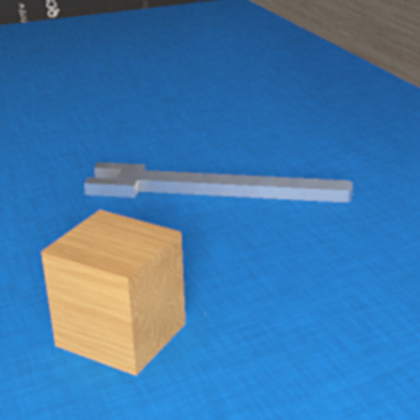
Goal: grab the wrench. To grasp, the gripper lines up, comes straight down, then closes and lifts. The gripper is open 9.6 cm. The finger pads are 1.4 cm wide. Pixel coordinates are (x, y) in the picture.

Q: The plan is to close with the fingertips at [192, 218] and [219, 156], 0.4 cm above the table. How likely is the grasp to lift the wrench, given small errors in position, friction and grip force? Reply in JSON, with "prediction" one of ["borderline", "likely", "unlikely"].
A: {"prediction": "likely"}
